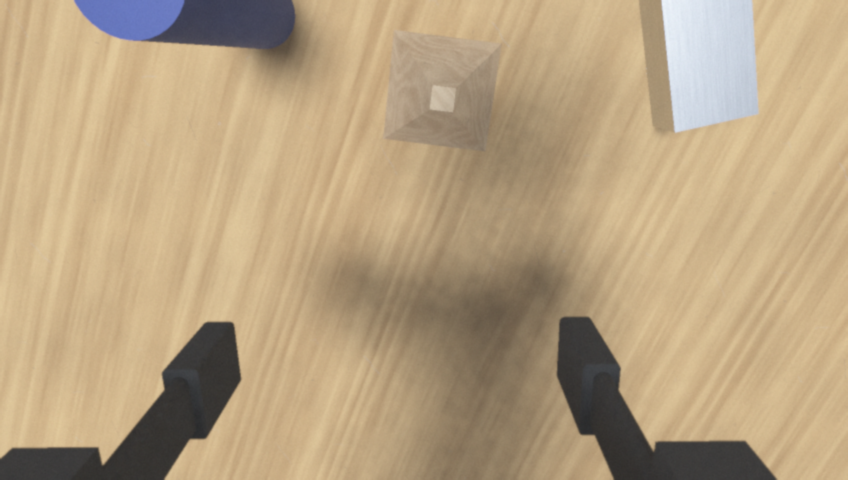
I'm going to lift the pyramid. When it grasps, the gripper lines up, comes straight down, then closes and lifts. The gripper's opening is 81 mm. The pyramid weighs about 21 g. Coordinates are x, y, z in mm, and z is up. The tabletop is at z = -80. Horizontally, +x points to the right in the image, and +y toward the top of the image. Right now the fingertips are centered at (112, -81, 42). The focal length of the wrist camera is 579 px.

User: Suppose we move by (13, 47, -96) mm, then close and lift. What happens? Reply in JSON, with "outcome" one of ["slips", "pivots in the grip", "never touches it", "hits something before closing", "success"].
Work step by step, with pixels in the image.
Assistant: Open fingertips: (338, 123) and (547, 119)
Their height above the table: 26 mm
Way in: clear.
The fingers overlap it by 17 mm from their tips.
Width at the pads: 23 mm
Once gripped, the pads press on it about 25° from head-on.
Weight: about 21 g
Center of mass: (441, 94), 7 mm horizontally from the middle of where it's gripped
The pads can hold that.
Answer: {"outcome": "success"}
